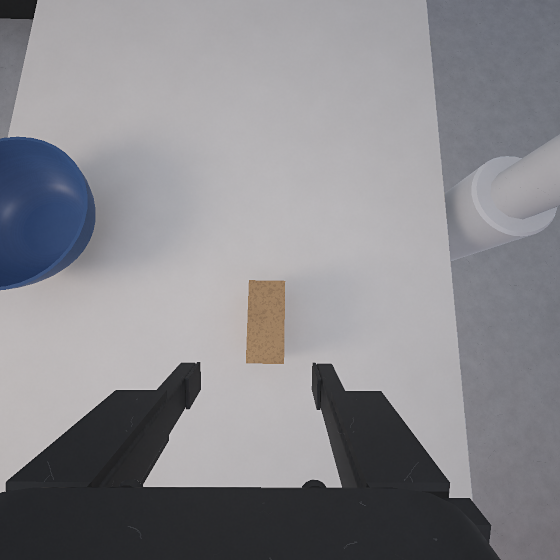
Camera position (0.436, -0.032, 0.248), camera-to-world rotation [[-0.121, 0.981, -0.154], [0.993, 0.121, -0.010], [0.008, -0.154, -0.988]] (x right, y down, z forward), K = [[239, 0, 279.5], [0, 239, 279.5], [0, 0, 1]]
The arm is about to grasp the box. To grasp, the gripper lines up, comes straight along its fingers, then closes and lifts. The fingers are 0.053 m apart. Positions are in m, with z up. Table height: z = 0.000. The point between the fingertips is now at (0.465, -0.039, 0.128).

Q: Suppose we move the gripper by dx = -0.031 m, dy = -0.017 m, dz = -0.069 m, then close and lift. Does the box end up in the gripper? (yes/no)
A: no

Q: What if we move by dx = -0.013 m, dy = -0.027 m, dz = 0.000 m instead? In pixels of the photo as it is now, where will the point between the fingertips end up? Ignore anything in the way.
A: (204, 341)

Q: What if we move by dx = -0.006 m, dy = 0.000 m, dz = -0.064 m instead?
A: (265, 346)

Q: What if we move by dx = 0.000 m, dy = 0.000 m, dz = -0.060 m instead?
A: (263, 355)

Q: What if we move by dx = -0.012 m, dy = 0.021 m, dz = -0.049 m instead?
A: (294, 344)

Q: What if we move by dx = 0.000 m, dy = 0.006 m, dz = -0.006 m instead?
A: (268, 374)

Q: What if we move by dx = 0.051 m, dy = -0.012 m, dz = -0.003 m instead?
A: (215, 487)

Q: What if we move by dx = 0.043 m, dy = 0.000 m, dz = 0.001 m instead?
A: (243, 476)
